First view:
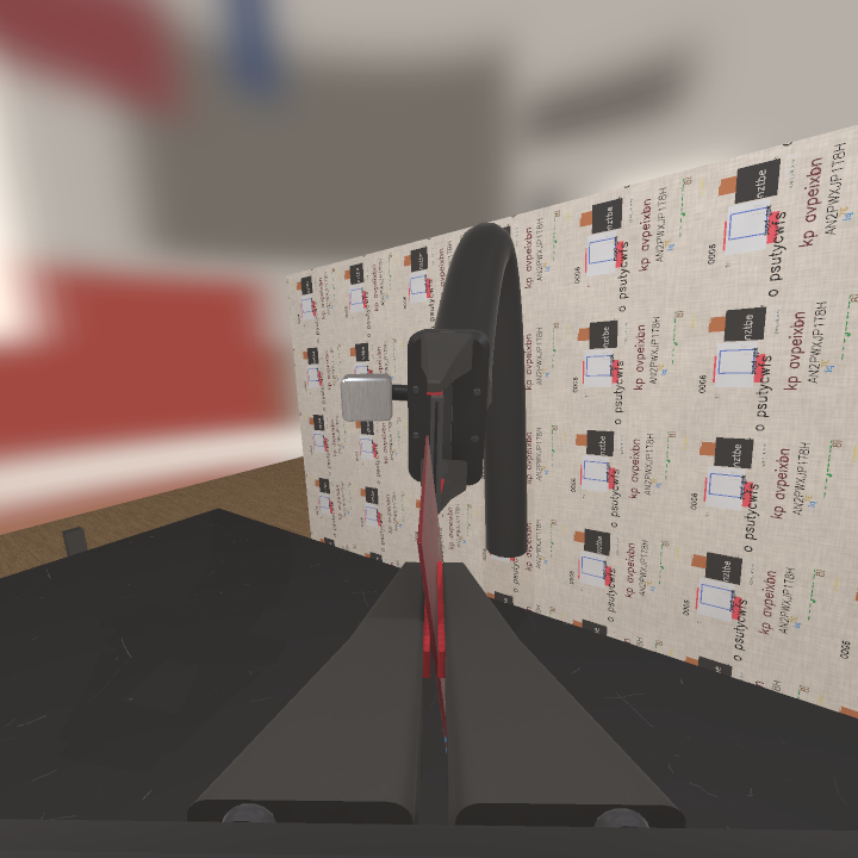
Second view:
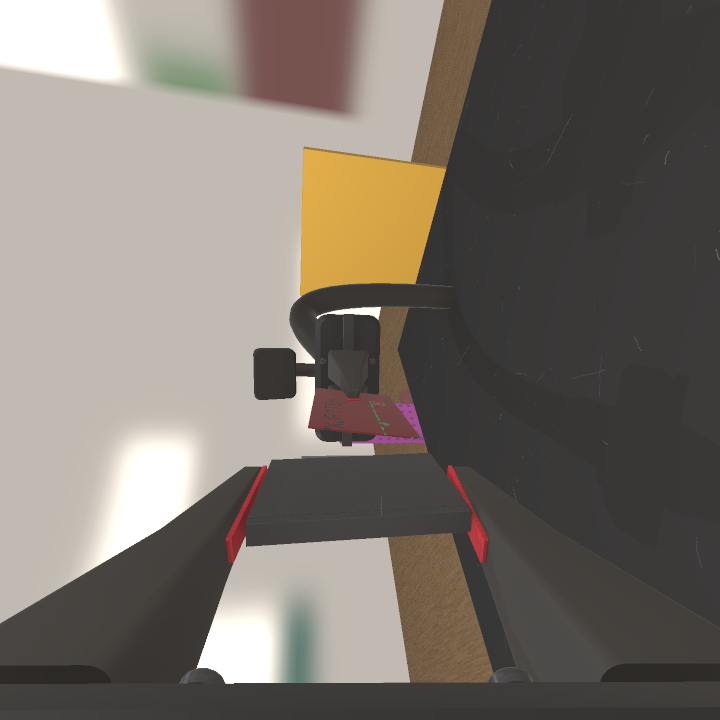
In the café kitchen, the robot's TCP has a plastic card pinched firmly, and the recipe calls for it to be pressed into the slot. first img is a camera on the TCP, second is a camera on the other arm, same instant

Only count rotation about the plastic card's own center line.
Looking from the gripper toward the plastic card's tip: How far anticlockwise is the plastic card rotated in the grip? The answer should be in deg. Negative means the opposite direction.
7
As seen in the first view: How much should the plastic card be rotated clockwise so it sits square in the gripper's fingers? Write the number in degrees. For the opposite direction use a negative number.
7
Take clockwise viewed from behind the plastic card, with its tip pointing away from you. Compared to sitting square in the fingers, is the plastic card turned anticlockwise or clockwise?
Anticlockwise
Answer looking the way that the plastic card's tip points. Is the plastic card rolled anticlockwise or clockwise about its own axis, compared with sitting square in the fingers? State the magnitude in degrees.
Anticlockwise, 7°
